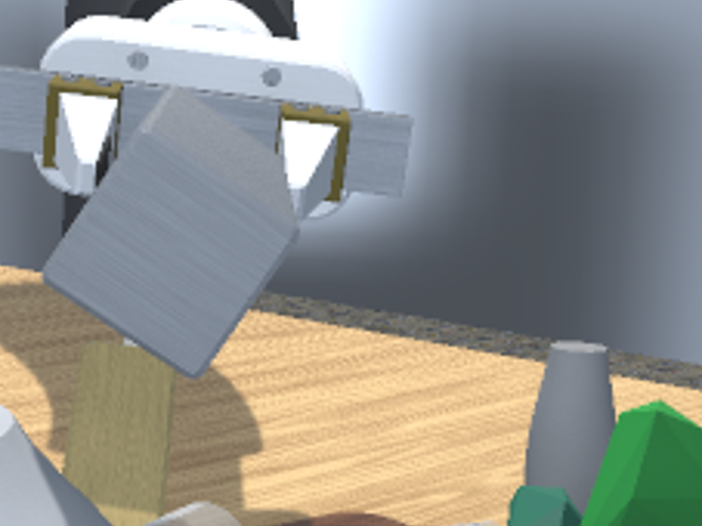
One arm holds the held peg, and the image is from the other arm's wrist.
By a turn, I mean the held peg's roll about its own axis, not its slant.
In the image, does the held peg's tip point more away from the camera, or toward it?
toward
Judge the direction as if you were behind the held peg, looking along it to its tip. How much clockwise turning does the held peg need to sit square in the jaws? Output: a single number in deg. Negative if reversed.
28
